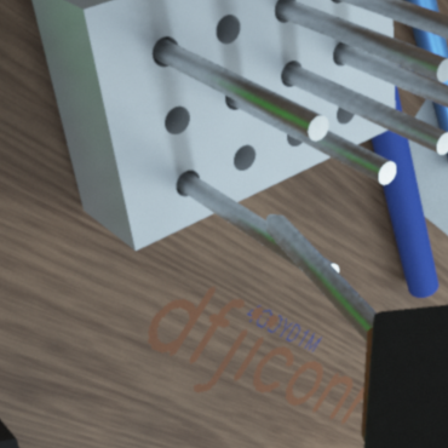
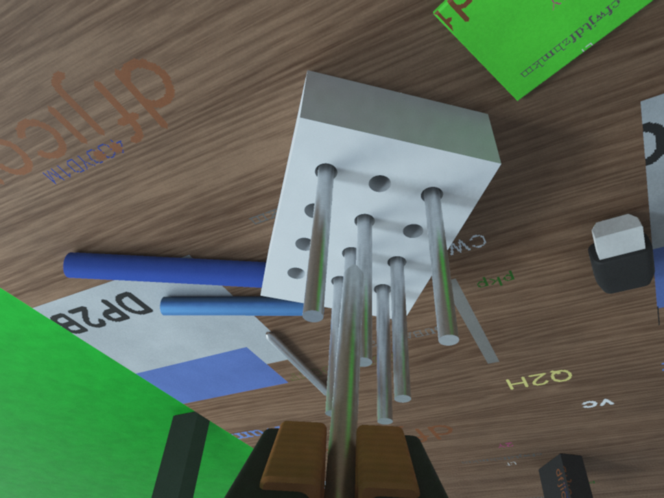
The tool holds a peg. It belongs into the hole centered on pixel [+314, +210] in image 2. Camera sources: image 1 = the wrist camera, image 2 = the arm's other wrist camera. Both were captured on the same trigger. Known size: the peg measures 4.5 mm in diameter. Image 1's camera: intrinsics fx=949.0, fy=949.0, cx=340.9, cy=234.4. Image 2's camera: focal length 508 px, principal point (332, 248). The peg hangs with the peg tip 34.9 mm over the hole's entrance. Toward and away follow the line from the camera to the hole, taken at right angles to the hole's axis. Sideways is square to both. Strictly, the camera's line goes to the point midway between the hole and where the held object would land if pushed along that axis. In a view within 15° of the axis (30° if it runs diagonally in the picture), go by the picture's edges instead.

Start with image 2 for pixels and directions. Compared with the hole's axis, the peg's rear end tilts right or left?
left
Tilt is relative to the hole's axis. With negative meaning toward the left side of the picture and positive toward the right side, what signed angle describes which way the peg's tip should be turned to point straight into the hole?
-2°
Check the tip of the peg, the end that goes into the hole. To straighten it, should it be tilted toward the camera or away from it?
Toward the camera
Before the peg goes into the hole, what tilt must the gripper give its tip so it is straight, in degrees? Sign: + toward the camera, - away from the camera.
+11°
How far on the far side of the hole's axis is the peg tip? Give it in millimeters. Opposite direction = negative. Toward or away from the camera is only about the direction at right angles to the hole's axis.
-16.8
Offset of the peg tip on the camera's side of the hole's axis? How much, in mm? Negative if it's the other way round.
16.8
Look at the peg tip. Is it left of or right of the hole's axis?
right
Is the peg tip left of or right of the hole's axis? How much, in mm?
right, 11.3 mm
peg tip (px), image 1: (270, 218)
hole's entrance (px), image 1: (244, 157)
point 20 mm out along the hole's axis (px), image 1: (299, 189)
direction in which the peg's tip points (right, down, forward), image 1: [-0.52, -0.51, 0.68]
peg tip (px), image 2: (354, 267)
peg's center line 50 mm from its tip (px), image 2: (340, 474)
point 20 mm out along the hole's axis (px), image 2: (309, 261)
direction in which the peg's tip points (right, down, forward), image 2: [0.08, -0.61, 0.79]
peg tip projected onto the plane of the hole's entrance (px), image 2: (357, 170)
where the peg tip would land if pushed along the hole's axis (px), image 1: (171, 156)
